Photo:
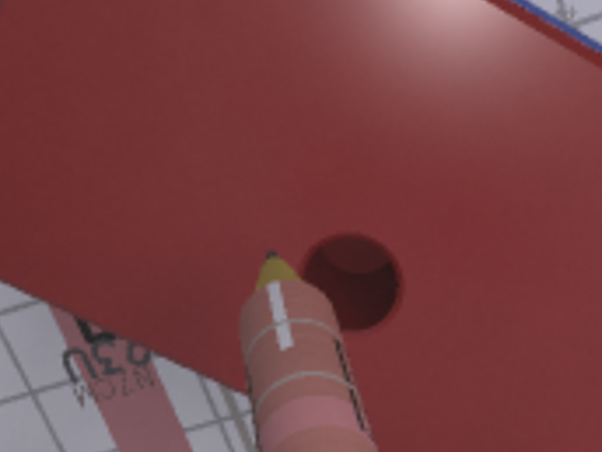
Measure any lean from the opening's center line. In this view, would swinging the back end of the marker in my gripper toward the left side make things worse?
No
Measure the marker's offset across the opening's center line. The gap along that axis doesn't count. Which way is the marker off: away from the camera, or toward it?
toward
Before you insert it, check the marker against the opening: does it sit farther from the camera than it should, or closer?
Closer
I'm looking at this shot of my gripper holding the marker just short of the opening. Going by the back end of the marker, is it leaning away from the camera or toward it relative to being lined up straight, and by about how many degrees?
Away from the camera, 3.8°
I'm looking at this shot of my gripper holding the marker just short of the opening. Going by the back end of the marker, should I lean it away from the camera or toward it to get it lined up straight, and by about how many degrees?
Toward the camera, 3.8°
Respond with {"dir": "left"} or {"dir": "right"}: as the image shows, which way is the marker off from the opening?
{"dir": "left"}
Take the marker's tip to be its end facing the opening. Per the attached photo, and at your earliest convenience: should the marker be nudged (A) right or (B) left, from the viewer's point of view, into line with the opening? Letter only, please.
A
